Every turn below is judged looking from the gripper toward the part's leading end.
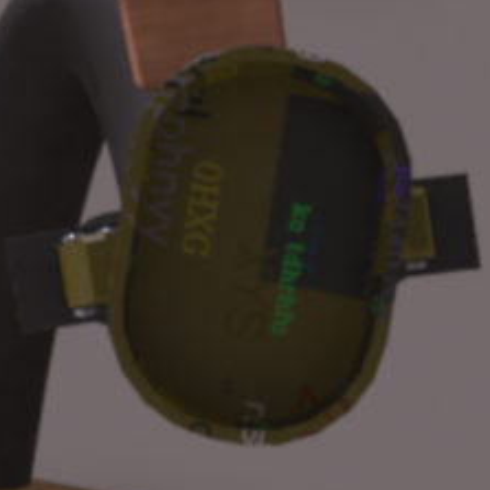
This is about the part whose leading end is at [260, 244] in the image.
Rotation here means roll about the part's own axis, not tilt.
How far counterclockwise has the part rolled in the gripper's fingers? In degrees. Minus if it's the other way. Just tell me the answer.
18
